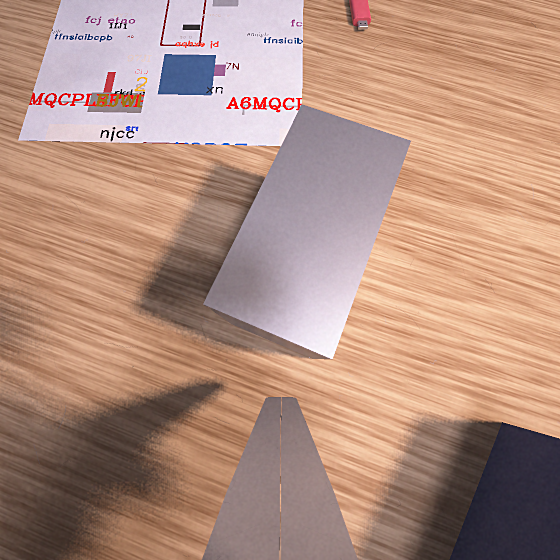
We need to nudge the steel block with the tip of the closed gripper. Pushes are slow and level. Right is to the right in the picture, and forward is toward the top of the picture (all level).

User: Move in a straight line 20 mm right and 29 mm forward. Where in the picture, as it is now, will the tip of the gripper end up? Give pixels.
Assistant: (324, 332)

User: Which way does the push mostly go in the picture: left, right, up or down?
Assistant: up

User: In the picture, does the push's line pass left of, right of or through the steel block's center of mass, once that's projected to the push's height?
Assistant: Right of it

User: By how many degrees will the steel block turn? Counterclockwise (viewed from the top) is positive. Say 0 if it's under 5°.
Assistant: 8

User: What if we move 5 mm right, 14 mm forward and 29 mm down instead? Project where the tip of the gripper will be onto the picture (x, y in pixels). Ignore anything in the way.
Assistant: (291, 365)

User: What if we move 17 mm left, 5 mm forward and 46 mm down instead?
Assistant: (252, 381)

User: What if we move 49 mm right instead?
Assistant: (394, 400)

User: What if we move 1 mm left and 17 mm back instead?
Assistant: (278, 445)
